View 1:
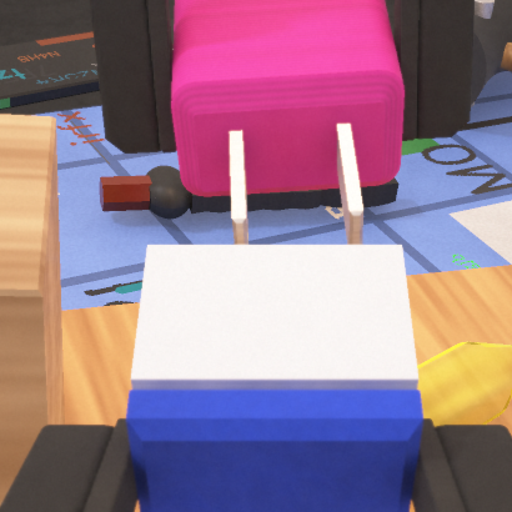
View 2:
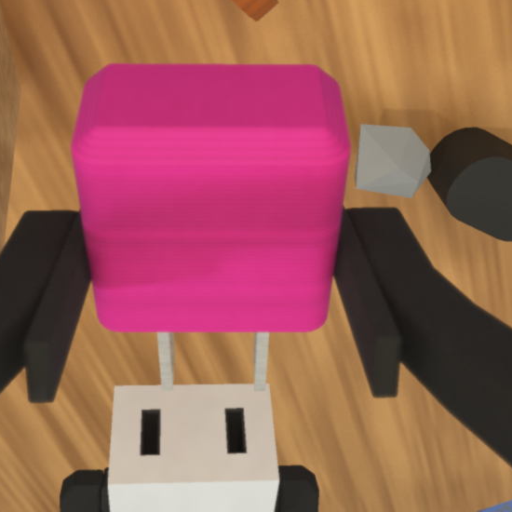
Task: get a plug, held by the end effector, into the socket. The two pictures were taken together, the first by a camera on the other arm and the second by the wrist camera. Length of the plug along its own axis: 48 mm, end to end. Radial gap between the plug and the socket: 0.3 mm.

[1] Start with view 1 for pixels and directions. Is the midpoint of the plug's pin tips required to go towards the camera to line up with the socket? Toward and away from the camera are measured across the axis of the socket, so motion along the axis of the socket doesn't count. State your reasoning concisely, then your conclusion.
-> View 1: tip at (298, 239), socket at (274, 309)
View 2: tip at (213, 373), socket at (193, 431)
Let g be the gap along the axis, d the offset away from view 1's camera, and s the offset to the right in view 1
s ≈ 2.6 mm
In view 1 it looks 7.6 mm out along the axis: 0.66 g - 0.75 d + 0.01 s = 7.6
In view 2 it looks 7.8 mm out along the axis: 0.53 g + 0.85 d + 0.03 s = 7.8
Solving: g = 12.8 mm, d = 1.1 mm
=> yes
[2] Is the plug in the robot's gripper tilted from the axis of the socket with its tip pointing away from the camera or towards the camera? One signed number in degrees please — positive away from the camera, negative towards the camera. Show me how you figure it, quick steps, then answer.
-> Tip at (298, 239)
30 mm back along its center line: (285, 90)
If it were straight, that would be at (295, 94)
The difference has a component of 4.1 px towards the camera
At about 7.1 px/mm, that's 4.1 / 7.1 = 0.6 mm
Its rear end leans asin(0.6 / 30) = 1° that way, so its tip points away from the camera
=> 1
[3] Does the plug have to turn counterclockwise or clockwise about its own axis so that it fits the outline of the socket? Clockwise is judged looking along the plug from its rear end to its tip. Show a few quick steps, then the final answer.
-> Across its tip, its midline runs from (234, 243) to (363, 235)
Matched to the socket, that would run from (234, 241) to (363, 237)
So it's rolled about 3° clockwise
=> counterclockwise
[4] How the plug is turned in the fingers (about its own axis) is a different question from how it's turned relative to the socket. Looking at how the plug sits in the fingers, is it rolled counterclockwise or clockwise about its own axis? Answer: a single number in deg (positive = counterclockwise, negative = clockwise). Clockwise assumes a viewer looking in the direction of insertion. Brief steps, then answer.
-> Across its tip, its midline runs from (234, 243) to (363, 235)
Square in the fingers, that would run from (234, 242) to (363, 236)
So it's rolled about 1° clockwise
=> -1
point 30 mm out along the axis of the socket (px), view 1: (274, 142)
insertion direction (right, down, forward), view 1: [0.00, 0.75, -0.66]
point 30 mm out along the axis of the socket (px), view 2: (198, 297)
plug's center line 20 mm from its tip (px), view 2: (213, 278)
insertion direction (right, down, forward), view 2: [-0.05, 0.76, 0.65]
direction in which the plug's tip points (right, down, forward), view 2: [-0.01, 0.75, 0.66]
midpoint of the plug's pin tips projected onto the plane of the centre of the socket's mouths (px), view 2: (210, 424)
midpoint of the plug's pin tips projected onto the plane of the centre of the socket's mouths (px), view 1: (300, 317)
